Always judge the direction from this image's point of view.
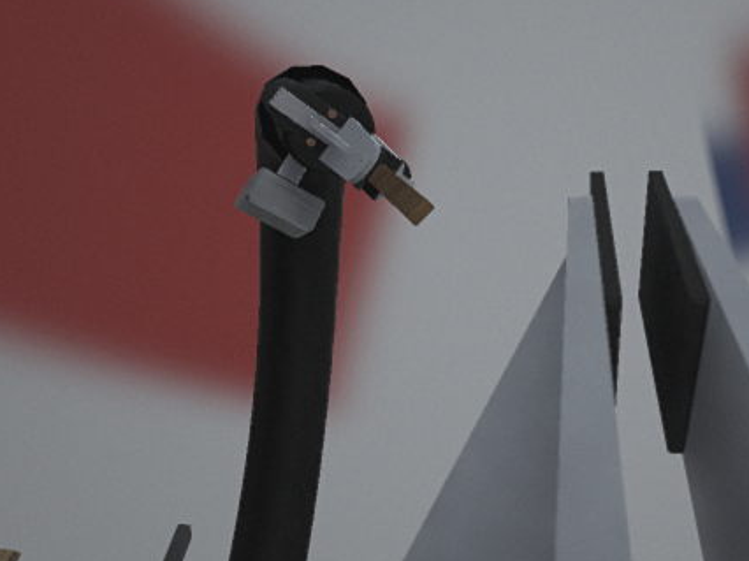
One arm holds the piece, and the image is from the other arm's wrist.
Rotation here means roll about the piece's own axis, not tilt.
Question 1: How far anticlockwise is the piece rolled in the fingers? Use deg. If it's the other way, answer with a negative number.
-9
